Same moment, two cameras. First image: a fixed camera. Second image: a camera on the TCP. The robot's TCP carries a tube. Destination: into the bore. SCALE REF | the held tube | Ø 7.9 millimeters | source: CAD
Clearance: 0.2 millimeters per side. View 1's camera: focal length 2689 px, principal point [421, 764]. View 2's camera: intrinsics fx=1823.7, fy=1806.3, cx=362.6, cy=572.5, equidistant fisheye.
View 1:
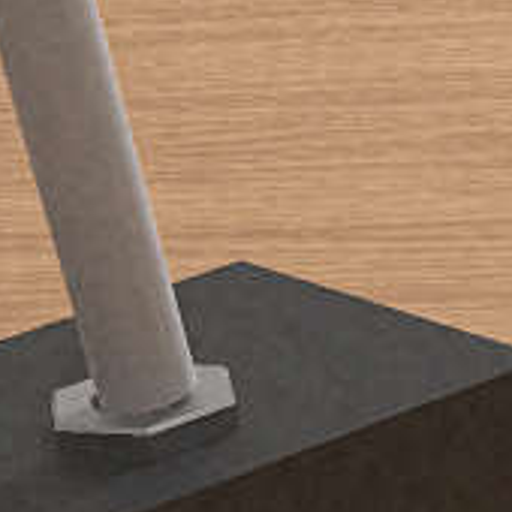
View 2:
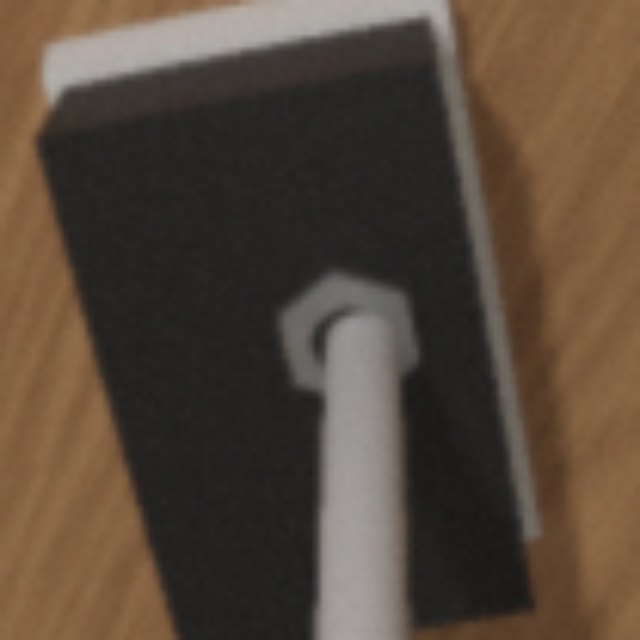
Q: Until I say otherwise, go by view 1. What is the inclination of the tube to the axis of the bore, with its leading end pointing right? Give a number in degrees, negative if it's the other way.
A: 6.0
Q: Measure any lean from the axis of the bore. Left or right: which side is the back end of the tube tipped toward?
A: Left
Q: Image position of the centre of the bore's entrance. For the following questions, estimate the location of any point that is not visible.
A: [141, 394]
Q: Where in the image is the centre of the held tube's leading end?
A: [148, 392]
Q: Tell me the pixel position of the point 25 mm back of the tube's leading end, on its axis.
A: [63, 86]
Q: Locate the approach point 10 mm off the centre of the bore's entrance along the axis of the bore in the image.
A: [122, 273]
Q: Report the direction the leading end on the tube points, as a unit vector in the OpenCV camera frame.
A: [0.20, 0.84, 0.51]
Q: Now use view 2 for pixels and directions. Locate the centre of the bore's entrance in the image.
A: [349, 342]
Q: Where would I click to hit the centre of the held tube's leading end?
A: [363, 344]
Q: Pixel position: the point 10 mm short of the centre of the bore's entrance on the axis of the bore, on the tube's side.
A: [348, 380]
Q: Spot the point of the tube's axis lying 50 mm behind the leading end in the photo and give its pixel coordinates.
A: [363, 628]
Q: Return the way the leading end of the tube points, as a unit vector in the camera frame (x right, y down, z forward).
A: [0.00, -0.60, 0.80]
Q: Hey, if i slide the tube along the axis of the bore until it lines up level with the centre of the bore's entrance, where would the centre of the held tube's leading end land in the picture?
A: [363, 342]
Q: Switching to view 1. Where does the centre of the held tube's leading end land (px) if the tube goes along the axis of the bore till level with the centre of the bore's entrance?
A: [149, 399]
